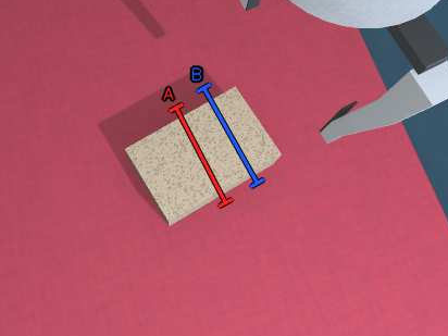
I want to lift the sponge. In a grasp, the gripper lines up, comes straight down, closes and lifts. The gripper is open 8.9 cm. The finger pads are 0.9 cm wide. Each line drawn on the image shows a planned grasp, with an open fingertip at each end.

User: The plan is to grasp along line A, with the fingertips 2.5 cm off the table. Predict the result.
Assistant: It's held firmly, and lifts cleanly.
